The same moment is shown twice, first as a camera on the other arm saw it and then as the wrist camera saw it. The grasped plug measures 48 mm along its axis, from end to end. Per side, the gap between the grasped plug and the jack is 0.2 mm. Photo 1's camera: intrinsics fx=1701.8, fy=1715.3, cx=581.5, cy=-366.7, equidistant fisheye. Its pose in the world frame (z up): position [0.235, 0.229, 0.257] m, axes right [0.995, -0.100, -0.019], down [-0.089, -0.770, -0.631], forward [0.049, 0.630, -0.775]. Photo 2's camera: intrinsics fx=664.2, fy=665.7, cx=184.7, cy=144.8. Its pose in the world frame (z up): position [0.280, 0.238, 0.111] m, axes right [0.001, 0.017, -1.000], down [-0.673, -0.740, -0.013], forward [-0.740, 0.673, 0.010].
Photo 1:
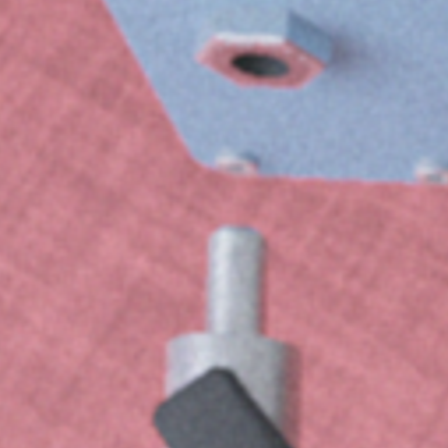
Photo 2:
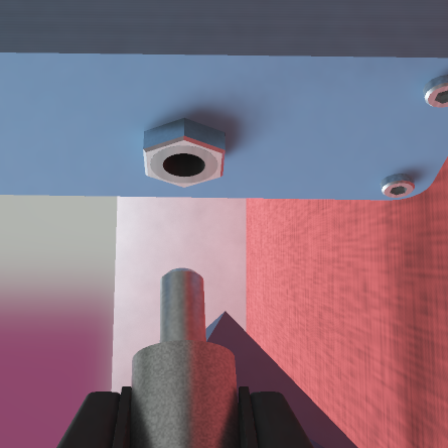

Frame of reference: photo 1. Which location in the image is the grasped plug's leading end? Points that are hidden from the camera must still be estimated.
(239, 231)
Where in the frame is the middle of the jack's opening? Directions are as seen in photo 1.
(260, 65)
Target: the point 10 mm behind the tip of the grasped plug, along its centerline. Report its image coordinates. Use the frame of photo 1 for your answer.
(236, 338)
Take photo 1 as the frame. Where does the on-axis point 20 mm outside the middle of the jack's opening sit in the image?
(235, 266)
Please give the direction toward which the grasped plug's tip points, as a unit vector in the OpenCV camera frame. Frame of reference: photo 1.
[-0.04, -0.80, 0.60]
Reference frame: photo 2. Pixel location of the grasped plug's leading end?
(181, 275)
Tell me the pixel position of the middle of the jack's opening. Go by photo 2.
(184, 165)
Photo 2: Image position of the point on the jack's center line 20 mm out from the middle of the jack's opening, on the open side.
(181, 300)
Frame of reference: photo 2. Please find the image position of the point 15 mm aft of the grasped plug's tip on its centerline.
(184, 395)
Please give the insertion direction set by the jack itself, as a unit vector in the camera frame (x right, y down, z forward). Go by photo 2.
[0.02, -0.82, 0.57]
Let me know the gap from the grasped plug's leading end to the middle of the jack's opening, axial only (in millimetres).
16.6
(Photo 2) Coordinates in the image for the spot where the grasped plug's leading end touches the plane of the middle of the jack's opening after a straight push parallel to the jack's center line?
(184, 165)
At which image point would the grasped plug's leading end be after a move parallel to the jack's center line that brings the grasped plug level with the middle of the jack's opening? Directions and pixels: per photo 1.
(260, 65)
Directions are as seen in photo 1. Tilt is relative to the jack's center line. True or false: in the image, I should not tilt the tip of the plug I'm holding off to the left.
True
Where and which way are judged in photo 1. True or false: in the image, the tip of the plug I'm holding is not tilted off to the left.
False
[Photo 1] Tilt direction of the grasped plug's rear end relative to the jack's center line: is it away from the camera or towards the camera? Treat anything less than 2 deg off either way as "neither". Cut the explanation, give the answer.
neither
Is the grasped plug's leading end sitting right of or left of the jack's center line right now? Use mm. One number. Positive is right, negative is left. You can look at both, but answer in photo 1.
0.0
